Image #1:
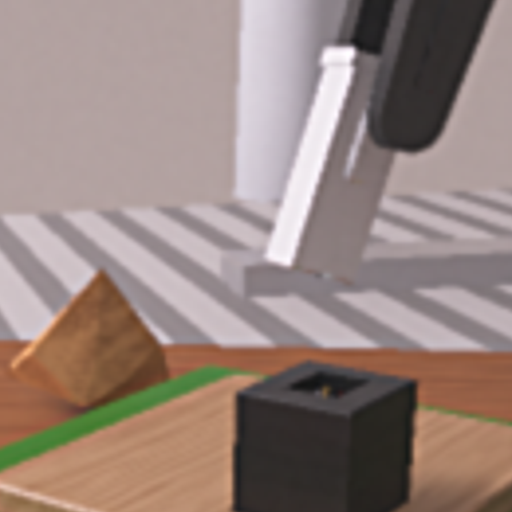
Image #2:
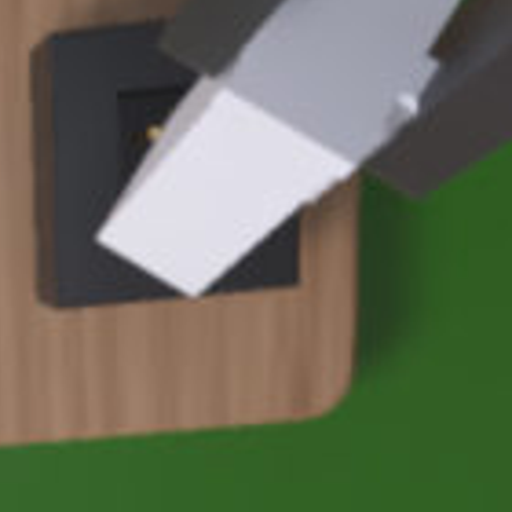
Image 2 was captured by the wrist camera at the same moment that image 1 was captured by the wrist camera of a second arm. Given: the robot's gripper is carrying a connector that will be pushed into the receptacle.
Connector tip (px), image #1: [308, 271]
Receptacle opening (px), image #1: [327, 384]
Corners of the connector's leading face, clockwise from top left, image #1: [265, 259], [327, 275], [353, 284], [289, 267]
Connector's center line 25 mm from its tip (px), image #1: [367, 90]
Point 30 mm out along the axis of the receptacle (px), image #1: [339, 170]
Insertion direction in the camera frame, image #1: [0.03, 0.95, 0.30]
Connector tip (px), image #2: [182, 206]
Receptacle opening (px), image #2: [176, 160]
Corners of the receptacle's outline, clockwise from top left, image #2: [117, 92], [234, 78], [234, 228], [119, 240]
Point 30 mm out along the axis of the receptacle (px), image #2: [253, 145]
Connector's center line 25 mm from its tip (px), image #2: [319, 62]
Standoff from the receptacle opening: 16.4 mm
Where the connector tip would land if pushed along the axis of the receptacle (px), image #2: [148, 207]
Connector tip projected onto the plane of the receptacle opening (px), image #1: [303, 387]

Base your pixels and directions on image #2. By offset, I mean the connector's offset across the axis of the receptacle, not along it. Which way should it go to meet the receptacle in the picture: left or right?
Right

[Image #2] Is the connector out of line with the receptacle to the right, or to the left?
left

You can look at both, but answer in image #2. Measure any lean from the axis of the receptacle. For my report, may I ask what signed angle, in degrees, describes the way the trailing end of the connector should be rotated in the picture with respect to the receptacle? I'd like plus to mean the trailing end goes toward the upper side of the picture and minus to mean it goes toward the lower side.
-17°

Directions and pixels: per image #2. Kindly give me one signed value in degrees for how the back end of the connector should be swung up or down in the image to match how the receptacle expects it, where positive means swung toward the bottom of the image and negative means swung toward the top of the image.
+17°

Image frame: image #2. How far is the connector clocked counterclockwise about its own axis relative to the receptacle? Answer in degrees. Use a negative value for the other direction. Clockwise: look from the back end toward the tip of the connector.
-36

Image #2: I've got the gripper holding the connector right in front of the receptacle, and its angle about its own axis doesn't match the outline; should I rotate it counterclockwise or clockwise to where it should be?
Rotate it 36° counterclockwise.

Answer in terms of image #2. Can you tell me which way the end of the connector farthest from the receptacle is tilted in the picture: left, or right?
Right

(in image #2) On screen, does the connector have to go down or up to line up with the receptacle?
Up

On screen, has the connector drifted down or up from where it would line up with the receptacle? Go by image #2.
Down

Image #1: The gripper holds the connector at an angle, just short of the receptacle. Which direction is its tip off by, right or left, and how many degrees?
Left, 15 degrees

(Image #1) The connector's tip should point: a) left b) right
b
